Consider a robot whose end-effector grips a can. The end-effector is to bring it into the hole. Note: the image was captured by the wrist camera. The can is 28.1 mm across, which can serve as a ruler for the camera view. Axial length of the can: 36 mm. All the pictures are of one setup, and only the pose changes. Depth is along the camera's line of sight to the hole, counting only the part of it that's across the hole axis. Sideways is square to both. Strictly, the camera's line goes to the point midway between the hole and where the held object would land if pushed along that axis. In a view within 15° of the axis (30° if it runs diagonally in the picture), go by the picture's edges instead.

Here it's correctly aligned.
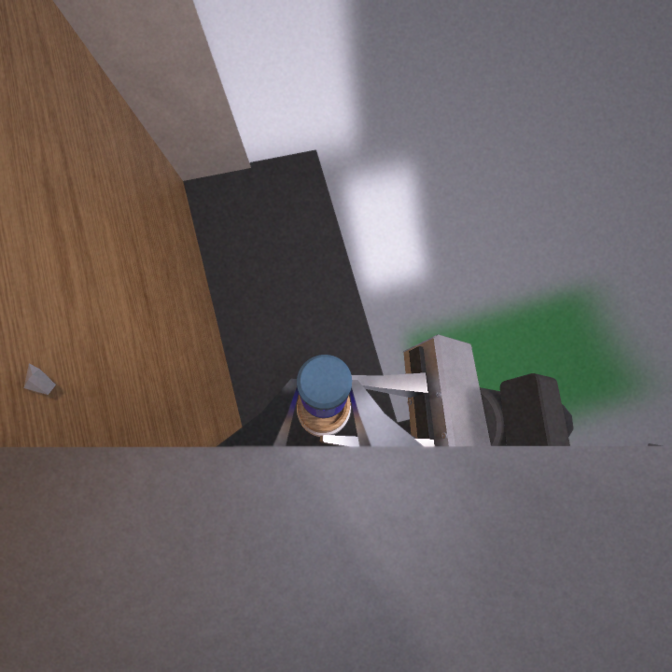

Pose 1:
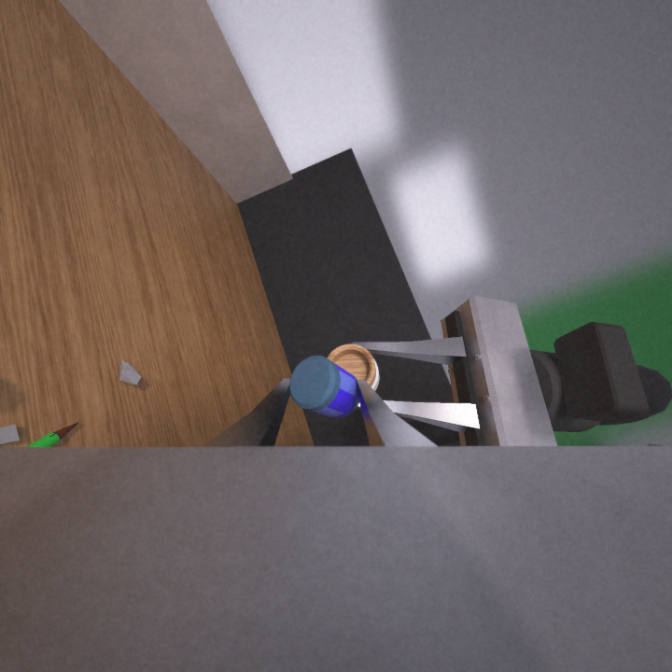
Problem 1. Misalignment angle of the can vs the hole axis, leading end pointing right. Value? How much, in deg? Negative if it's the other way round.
15

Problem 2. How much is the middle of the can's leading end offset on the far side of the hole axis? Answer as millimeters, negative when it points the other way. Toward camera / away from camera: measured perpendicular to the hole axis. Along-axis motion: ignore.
-20

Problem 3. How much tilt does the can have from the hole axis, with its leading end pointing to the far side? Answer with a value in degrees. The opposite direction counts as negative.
-9

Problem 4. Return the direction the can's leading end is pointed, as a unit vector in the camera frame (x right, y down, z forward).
[0.44, 0.38, 0.82]

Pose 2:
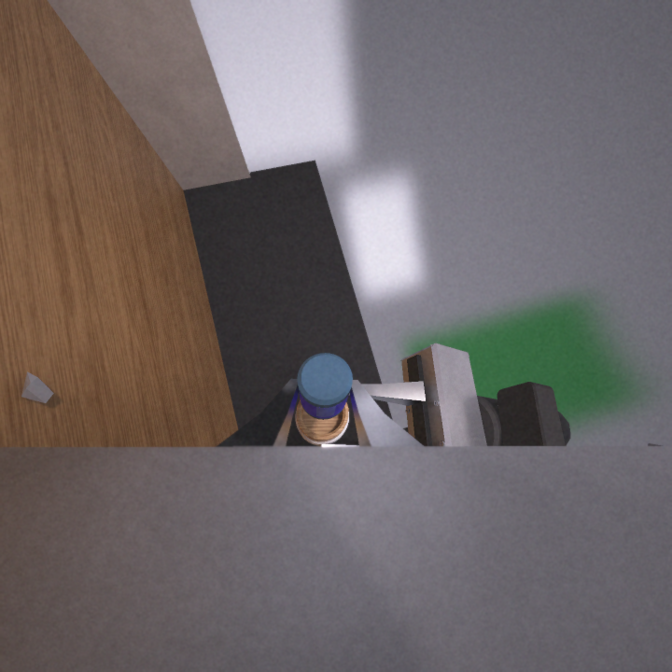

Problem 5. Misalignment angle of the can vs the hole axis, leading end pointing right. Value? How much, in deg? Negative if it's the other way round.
-1

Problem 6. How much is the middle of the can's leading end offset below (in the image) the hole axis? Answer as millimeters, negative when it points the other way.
-4

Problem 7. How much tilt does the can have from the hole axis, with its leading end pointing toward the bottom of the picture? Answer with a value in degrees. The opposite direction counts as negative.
3

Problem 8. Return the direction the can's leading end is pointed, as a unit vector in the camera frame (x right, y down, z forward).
[-0.10, 0.47, 0.88]

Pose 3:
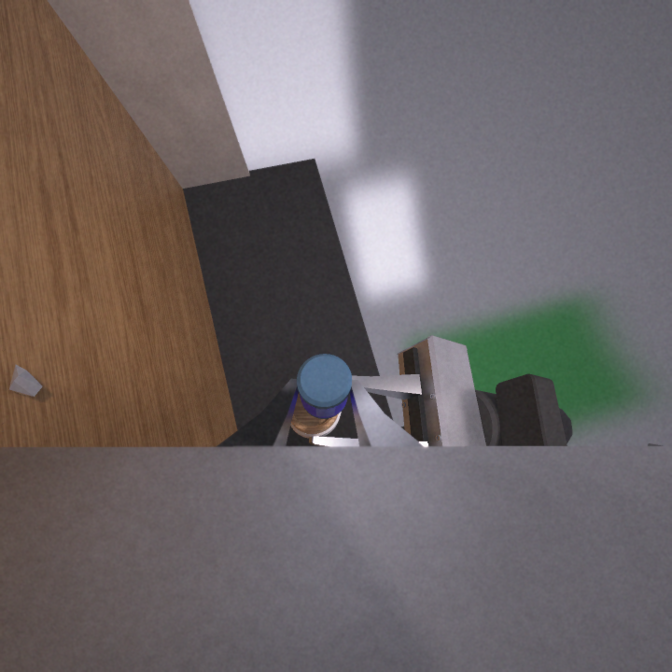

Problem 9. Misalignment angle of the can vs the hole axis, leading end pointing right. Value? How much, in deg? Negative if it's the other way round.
0

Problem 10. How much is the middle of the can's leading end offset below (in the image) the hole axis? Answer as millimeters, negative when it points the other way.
0

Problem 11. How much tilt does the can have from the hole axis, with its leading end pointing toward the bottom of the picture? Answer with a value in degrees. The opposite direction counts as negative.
0

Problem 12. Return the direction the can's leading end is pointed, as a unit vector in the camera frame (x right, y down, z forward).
[-0.08, 0.44, 0.89]

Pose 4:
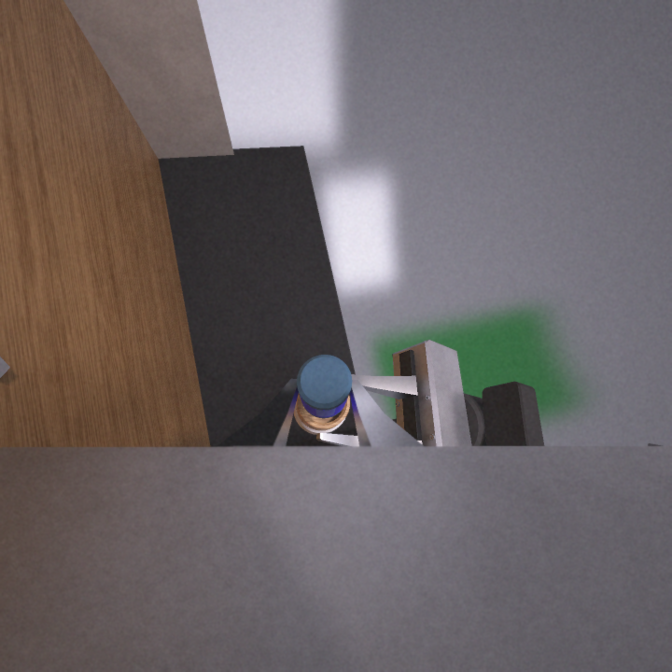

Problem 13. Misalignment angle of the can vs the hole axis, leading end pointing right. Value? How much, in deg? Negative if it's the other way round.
8

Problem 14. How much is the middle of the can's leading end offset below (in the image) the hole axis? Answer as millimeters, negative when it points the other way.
1

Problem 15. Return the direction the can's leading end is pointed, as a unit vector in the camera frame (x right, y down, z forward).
[-0.08, 0.41, 0.91]

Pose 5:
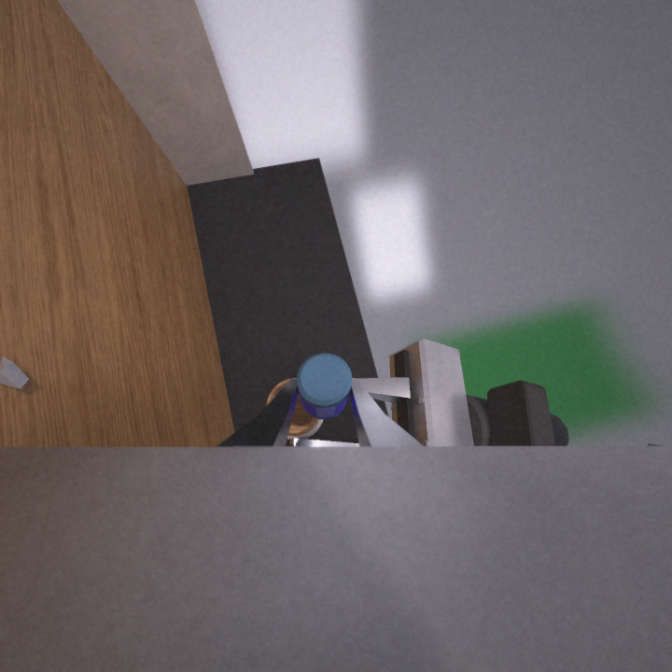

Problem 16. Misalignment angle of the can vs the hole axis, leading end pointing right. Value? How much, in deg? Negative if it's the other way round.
0

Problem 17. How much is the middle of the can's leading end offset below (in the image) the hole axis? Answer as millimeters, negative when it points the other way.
-1

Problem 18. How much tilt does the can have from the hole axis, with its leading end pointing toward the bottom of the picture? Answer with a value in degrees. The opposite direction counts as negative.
2

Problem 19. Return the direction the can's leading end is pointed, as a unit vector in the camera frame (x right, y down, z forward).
[-0.08, 0.47, 0.88]

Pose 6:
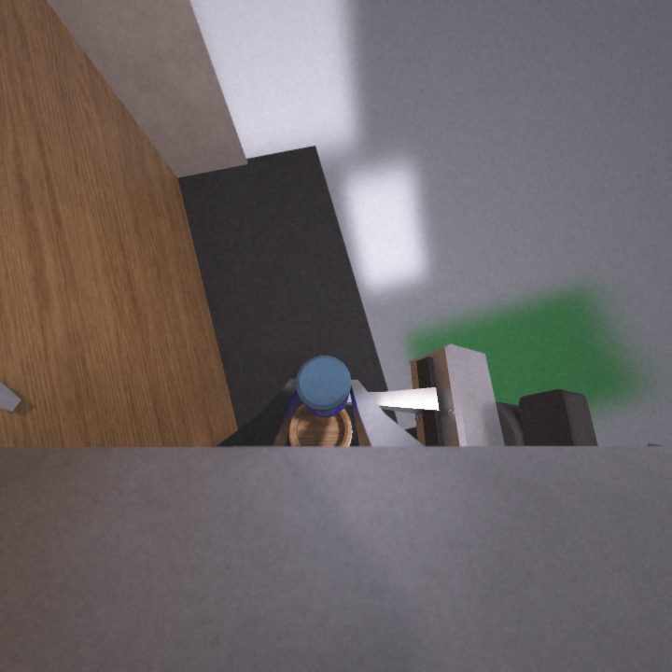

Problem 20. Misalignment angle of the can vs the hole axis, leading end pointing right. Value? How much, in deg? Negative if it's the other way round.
2

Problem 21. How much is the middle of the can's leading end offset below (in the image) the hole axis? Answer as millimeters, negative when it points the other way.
-20

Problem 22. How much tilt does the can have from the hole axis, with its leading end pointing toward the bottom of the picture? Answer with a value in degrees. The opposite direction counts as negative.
-2

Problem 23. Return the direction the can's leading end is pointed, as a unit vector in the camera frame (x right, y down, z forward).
[-0.04, 0.38, 0.92]
